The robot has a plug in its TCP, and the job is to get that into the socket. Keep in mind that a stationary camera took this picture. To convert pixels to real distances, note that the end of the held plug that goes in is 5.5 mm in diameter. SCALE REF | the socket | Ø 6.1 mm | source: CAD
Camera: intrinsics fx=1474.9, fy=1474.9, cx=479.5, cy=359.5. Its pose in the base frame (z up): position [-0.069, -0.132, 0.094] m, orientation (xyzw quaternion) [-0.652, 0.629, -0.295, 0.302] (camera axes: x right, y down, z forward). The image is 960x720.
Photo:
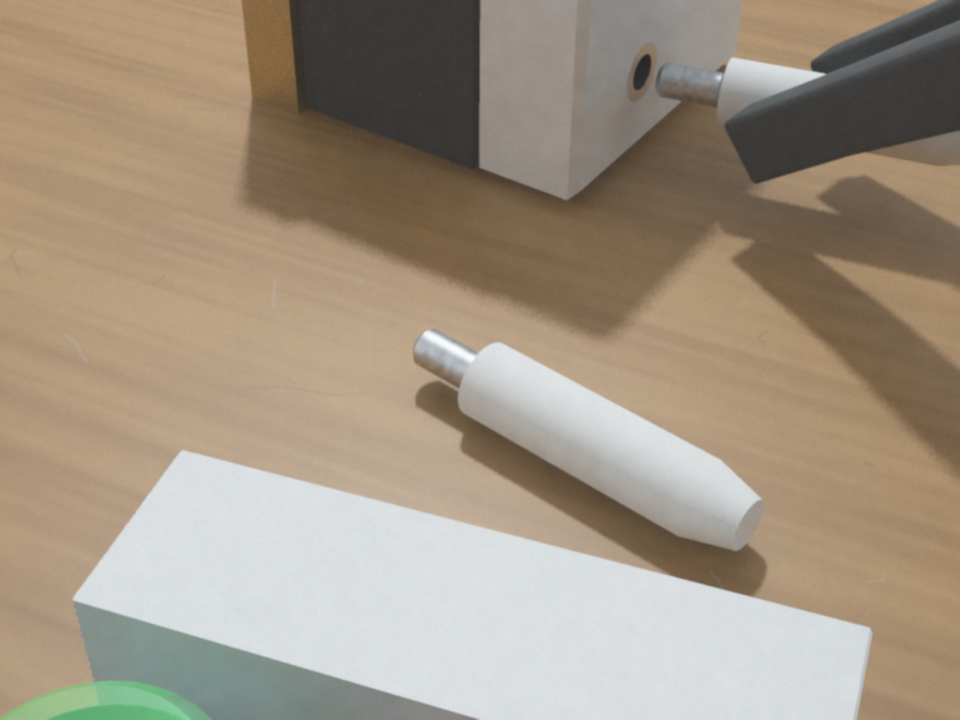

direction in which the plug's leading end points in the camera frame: [-0.93, -0.23, 0.28]

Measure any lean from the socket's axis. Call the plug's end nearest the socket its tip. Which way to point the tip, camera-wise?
Away from the camera.

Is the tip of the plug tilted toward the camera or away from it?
toward
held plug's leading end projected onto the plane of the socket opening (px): (641, 73)

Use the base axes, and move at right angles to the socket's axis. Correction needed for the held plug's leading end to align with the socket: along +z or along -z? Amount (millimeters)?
0 mm
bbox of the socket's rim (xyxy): [632, 53, 651, 90]

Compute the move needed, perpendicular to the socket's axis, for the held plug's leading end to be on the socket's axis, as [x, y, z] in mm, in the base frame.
[0.1, -0.1, 0.2]

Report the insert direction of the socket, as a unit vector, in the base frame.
[0.53, 0.85, 0.00]
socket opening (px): (642, 72)
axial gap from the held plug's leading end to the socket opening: 3 mm
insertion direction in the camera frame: [-0.83, -0.36, 0.43]
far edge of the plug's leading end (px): (660, 80)
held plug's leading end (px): (658, 79)
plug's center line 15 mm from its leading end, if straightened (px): (743, 106)
